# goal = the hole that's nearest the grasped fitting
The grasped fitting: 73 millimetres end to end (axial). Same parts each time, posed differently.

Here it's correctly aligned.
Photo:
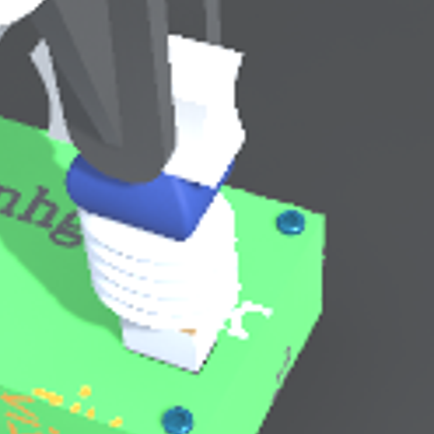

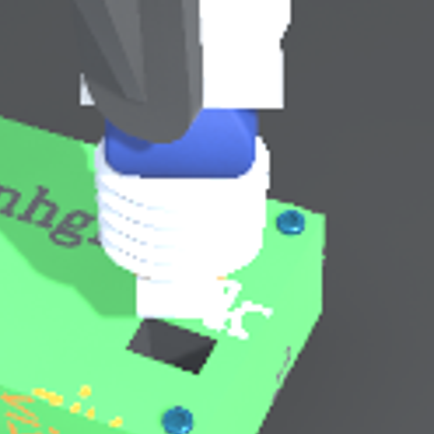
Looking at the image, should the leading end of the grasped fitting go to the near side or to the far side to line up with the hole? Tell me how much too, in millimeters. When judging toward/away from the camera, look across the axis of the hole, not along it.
0 mm
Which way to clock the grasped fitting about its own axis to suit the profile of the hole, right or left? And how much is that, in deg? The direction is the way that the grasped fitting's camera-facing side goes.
24° left
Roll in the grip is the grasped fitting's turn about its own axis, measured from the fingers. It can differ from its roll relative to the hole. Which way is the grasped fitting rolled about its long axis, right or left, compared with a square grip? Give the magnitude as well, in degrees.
25° right
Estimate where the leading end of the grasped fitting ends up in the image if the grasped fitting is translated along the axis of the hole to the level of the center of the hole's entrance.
[186, 344]
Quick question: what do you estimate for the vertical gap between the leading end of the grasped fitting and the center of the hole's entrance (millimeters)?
14
